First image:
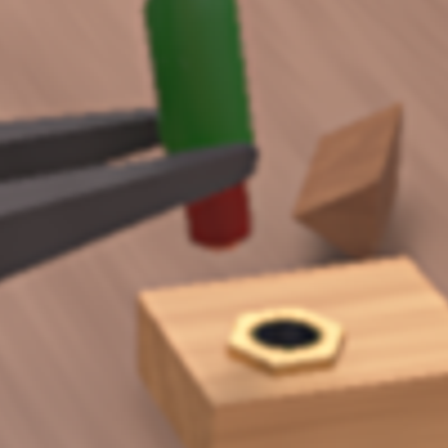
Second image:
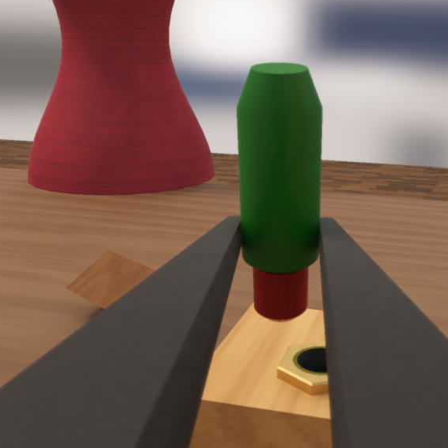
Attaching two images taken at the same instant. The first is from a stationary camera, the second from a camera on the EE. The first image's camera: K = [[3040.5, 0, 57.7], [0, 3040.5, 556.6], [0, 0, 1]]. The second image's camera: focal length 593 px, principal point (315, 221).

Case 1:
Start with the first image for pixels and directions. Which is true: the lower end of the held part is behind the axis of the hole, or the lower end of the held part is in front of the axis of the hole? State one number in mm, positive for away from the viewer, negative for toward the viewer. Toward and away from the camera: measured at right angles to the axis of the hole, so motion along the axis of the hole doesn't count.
+4

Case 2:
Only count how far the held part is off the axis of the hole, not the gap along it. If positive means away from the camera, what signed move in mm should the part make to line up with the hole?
-4 mm

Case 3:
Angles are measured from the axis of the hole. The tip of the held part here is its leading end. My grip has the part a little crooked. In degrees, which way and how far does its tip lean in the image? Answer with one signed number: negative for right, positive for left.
-8.2°

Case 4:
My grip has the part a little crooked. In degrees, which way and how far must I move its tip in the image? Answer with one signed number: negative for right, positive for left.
8.2°

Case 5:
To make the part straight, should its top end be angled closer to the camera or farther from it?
It should be angled farther from the camera.

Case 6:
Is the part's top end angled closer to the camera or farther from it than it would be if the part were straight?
It's angled closer to the camera.
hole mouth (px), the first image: (286, 334)
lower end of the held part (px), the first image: (221, 240)
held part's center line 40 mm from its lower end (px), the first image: (192, 26)
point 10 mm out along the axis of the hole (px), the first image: (288, 281)
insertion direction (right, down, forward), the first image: [0.00, 0.85, 0.53]
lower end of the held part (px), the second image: (280, 311)
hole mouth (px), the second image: (321, 360)
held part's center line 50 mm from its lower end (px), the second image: (279, 72)
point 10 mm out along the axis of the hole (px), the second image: (323, 320)
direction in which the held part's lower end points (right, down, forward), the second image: [-0.02, 0.90, 0.43]
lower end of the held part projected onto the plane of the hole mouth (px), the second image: (280, 376)
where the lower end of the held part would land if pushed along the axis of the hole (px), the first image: (219, 322)
